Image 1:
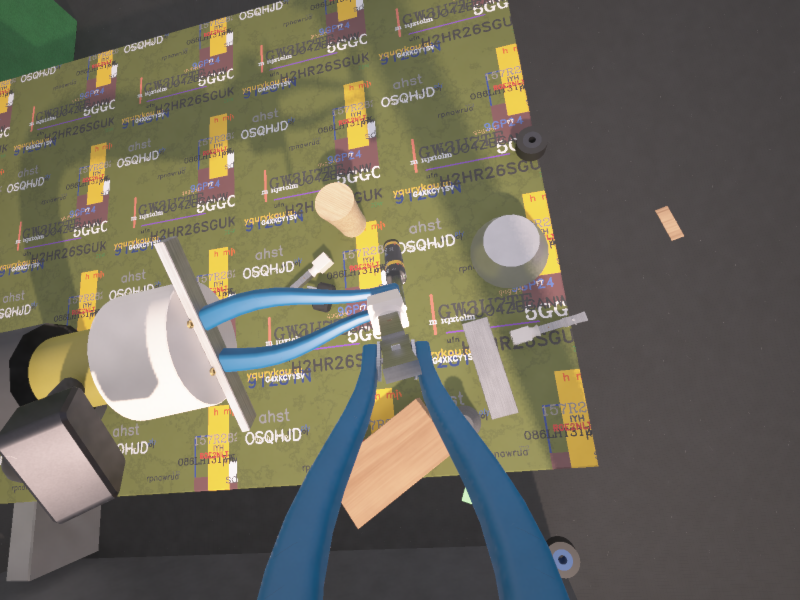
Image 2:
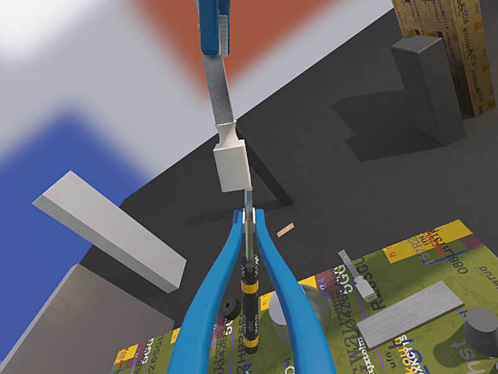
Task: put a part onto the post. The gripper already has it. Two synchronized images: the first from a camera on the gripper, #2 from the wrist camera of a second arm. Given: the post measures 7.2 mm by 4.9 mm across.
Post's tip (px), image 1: (400, 308)
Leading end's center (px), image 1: (385, 305)
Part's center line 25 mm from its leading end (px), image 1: (388, 317)
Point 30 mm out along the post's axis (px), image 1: (403, 331)
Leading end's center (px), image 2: (237, 184)
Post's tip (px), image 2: (248, 188)
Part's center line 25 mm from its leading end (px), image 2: (228, 141)
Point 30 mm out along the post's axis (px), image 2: (247, 140)
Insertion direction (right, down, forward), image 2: [0.01, 0.90, 0.43]
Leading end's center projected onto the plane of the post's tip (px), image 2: (237, 194)
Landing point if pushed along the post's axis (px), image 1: (385, 301)

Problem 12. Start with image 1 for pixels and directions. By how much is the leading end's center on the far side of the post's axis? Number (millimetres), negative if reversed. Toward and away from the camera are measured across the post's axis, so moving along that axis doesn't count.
-5.4

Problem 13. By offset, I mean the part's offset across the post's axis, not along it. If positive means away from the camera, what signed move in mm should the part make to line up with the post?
+5.4 mm

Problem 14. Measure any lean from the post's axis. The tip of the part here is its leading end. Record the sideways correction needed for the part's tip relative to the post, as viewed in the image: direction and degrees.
Right, 3°

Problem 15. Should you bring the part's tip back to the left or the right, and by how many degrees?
The right, 3°

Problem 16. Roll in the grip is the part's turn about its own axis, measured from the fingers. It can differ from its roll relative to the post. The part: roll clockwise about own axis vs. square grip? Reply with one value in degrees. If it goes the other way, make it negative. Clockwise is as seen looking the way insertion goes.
-11

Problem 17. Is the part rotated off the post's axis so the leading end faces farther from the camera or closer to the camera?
Farther

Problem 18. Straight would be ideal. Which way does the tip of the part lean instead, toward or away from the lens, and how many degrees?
Away from the lens, 9°
